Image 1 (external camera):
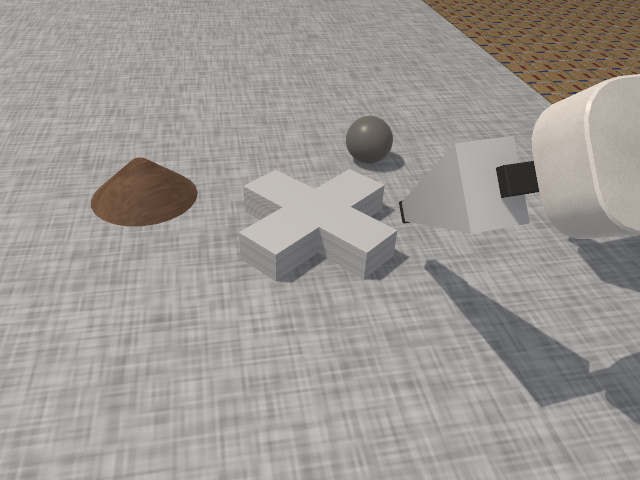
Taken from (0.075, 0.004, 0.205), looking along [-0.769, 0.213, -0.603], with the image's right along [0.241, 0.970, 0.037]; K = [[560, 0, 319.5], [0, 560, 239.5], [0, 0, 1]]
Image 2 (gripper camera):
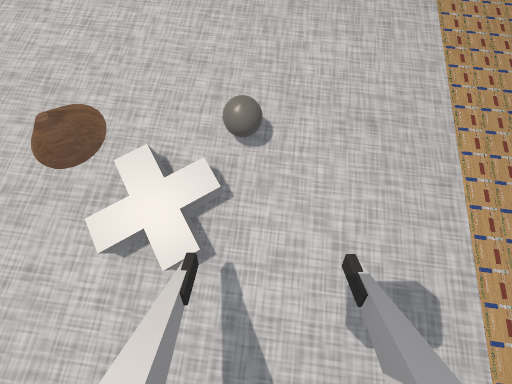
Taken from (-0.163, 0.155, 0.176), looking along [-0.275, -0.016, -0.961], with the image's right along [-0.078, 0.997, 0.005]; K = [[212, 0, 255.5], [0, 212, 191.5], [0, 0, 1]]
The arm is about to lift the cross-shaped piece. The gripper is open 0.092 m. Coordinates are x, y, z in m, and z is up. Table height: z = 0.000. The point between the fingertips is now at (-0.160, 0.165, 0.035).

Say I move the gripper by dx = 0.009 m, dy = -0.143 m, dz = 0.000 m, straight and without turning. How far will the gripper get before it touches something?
All the way

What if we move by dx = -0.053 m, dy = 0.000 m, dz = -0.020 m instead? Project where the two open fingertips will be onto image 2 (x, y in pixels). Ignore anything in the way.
(214, 188) and (330, 189)

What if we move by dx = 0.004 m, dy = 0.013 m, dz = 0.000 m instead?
(216, 266) and (363, 268)

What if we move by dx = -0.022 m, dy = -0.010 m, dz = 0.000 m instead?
(188, 222) and (327, 224)
